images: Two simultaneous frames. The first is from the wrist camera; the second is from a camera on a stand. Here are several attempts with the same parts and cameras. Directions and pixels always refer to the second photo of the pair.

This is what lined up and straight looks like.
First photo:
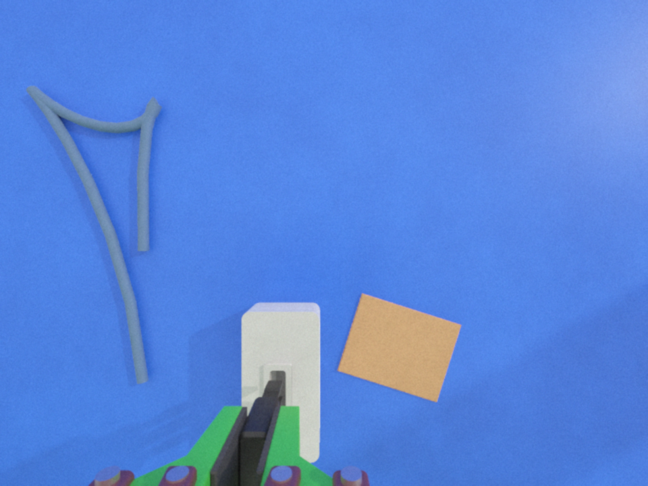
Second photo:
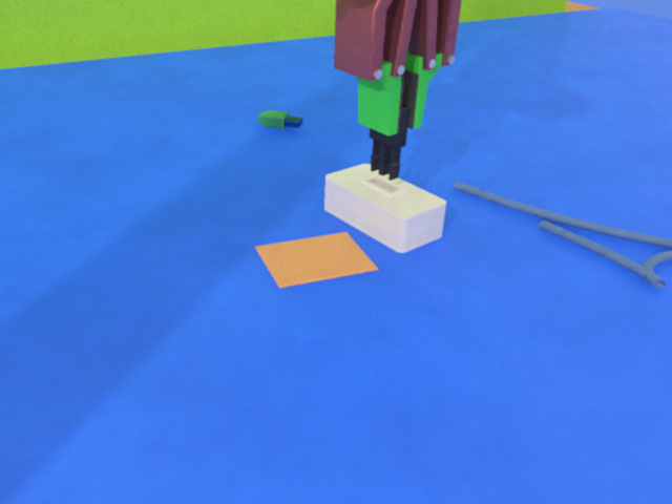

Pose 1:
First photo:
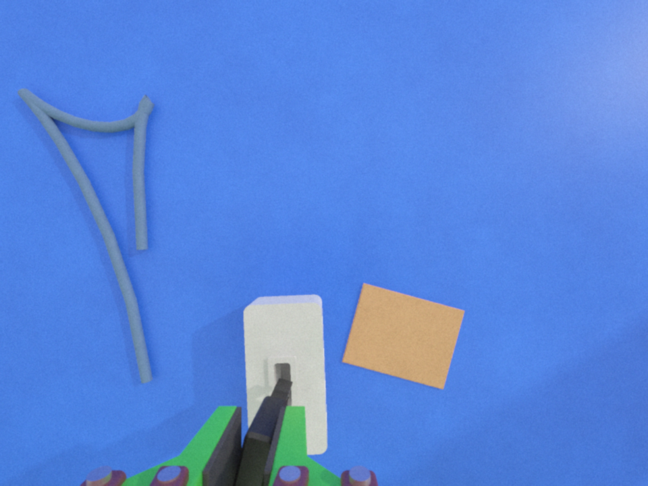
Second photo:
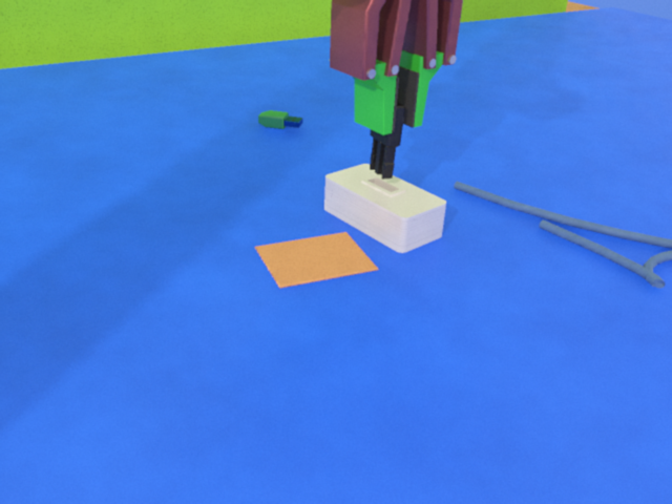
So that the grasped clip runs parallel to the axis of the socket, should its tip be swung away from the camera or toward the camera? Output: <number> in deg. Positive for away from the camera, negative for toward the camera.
3.9

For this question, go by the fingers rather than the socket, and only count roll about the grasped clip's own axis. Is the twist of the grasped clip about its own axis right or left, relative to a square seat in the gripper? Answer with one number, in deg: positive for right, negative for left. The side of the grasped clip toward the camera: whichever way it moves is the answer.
-13.5

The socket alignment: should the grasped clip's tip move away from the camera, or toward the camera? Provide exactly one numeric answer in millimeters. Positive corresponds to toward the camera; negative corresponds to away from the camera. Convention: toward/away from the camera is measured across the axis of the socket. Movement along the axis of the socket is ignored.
2.1

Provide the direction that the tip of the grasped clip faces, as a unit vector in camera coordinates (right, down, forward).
[-0.09, 0.89, 0.44]

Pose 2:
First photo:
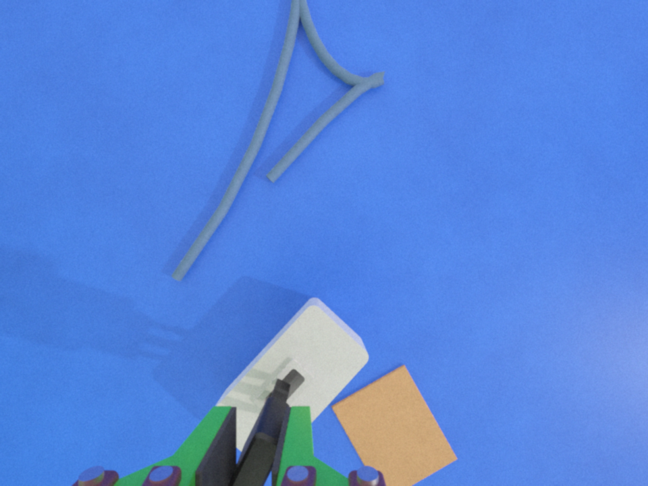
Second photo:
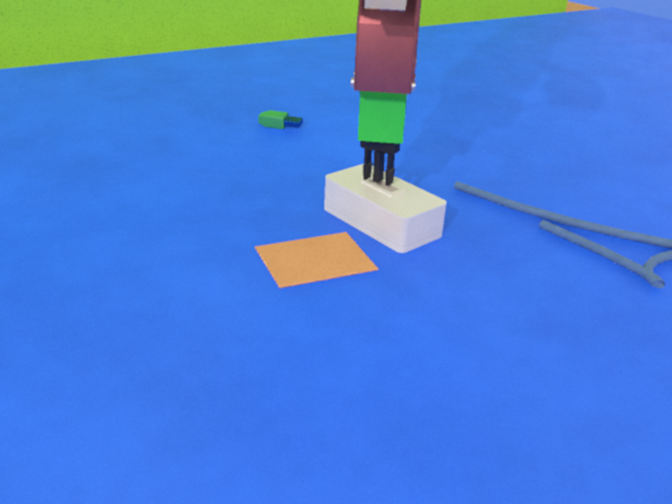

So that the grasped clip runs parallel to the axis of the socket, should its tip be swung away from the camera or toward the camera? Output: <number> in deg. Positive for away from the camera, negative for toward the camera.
0.8

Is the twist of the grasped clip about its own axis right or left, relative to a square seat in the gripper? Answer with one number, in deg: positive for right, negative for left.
-26.3

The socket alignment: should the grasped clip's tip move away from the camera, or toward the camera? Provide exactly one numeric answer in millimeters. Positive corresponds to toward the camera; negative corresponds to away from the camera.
3.6

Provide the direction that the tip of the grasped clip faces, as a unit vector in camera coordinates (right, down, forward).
[-0.02, 0.87, 0.49]

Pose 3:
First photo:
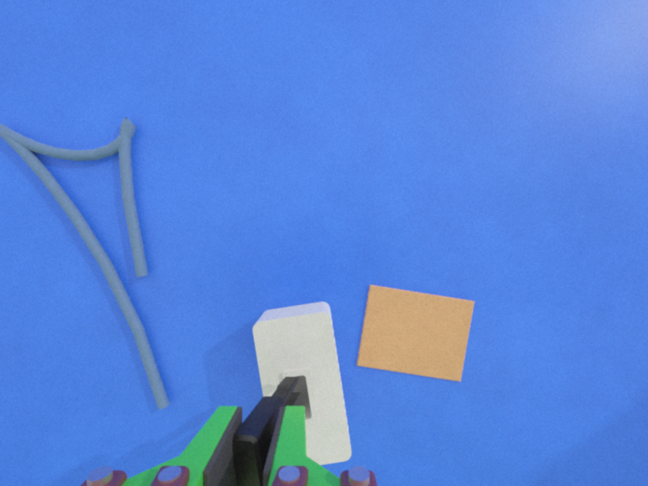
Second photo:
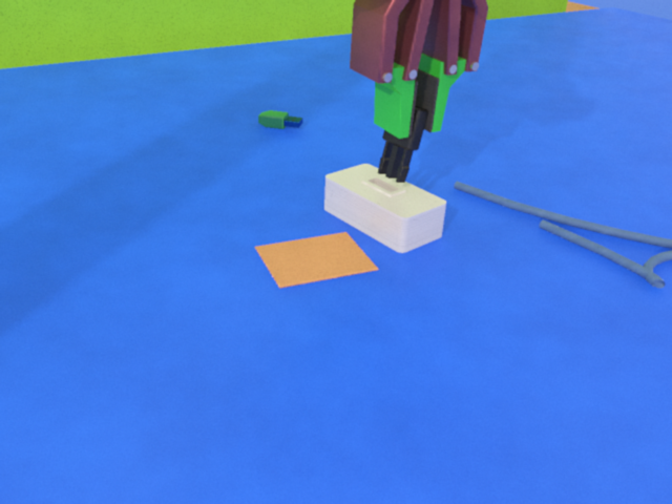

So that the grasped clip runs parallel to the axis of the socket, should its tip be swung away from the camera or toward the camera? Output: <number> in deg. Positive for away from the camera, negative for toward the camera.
11.0

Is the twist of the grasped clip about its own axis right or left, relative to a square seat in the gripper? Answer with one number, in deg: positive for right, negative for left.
8.5

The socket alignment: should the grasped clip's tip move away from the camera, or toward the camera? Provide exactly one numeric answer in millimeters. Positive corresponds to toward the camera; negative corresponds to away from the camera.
-1.8

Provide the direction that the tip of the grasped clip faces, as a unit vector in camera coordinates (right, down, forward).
[-0.22, 0.92, 0.33]
